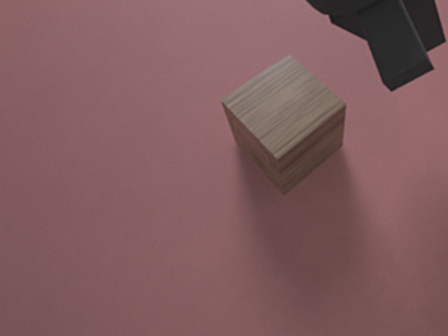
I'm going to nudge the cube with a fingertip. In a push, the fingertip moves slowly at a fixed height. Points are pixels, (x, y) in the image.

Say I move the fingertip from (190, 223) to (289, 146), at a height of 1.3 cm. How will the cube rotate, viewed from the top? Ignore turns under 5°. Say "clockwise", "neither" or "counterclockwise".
counterclockwise
